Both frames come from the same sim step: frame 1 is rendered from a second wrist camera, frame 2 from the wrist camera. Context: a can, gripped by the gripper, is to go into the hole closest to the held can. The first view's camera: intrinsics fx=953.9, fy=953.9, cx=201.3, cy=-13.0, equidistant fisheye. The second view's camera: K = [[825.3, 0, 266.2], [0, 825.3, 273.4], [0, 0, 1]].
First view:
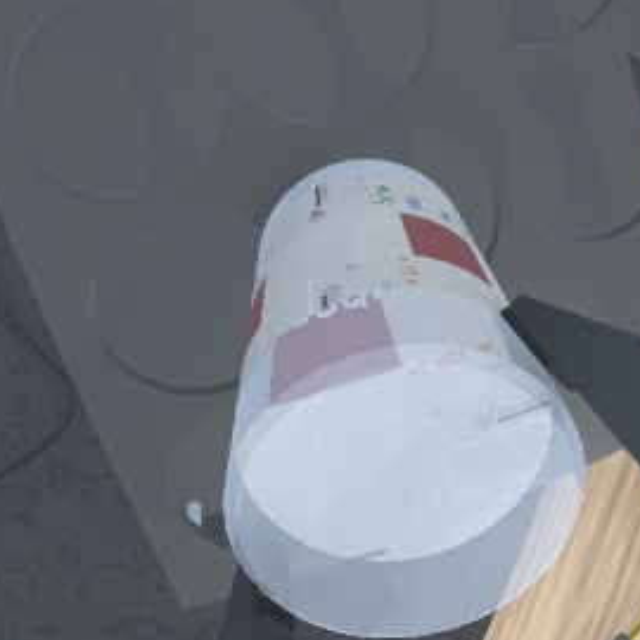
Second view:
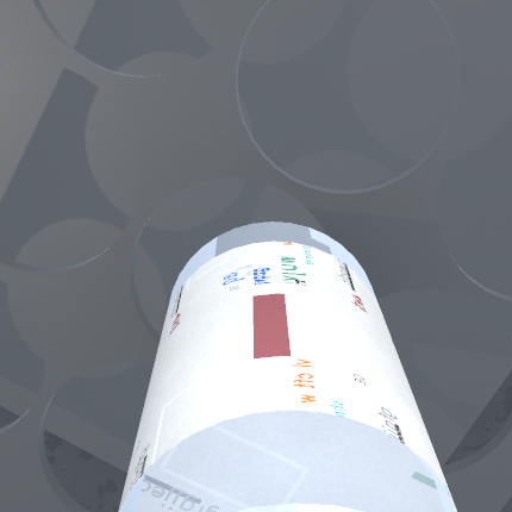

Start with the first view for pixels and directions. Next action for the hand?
Swing the can's rear end 6° right, pivoting on its leading end. Move the can 12.7 mm right and 4.3 mm toward the top of the picture. Then slide it straight in.
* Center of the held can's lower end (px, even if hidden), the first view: (362, 257)
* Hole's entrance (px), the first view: (401, 228)
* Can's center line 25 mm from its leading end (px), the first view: (369, 291)
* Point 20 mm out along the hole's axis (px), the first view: (418, 250)
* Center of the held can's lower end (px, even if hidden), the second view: (272, 318)
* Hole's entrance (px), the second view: (232, 280)
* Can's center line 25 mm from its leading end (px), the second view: (275, 361)
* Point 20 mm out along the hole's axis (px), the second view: (224, 302)
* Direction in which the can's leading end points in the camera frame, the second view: [-0.02, -0.35, 0.94]
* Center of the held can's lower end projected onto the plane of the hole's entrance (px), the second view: (274, 305)
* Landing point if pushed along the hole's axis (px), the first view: (355, 244)
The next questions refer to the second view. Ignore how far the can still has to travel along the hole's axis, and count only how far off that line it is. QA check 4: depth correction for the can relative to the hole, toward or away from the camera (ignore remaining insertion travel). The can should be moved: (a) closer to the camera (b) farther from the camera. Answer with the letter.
a
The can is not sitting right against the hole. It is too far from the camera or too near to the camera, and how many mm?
Too far from the camera, by 3.9 mm.
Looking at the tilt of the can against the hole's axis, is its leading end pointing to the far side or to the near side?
Near side
